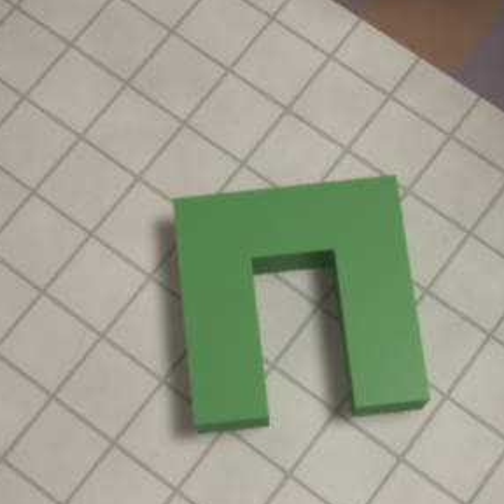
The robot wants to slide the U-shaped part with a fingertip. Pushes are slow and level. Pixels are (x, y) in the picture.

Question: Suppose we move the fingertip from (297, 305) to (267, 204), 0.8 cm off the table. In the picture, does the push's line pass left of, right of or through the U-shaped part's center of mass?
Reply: Through it

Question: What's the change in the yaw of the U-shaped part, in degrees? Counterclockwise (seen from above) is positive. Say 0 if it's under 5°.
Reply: 0
